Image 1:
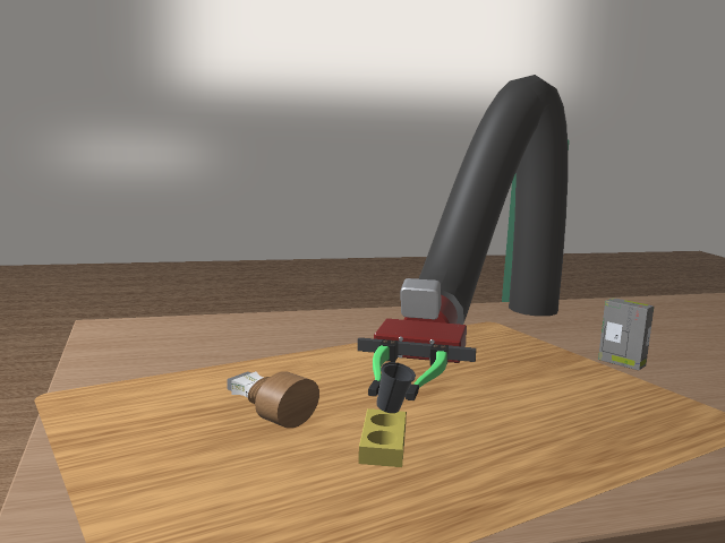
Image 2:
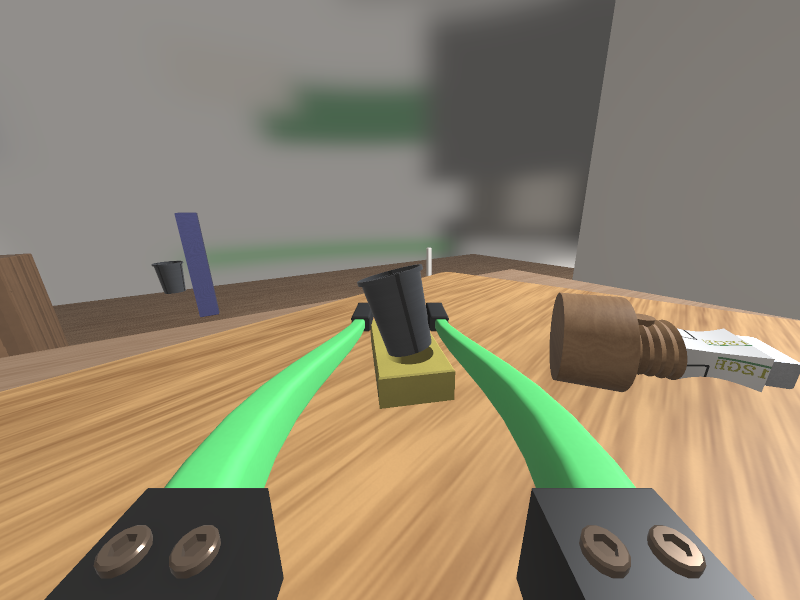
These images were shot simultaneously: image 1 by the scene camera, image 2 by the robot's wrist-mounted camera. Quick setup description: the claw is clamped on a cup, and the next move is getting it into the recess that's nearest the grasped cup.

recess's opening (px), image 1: (385, 419)
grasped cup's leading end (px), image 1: (388, 406)
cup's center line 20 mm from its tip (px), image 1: (393, 388)
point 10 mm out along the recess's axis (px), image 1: (385, 409)
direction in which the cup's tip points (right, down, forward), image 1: [-0.24, 0.90, 0.37]
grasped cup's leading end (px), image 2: (409, 346)
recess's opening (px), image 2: (409, 352)
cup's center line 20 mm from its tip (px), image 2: (399, 308)
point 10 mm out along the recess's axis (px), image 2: (408, 335)
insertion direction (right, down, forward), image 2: [0.03, 0.96, 0.29]
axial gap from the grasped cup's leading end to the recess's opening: 8.8 mm
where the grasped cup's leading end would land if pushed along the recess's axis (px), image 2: (409, 362)
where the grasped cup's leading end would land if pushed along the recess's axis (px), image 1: (387, 415)
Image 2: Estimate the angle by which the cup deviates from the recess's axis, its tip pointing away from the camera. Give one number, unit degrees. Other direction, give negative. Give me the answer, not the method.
-5.8
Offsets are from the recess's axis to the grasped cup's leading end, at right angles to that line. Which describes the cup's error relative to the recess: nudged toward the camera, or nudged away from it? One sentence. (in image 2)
It's nudged toward the camera.
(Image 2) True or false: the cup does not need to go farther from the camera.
False
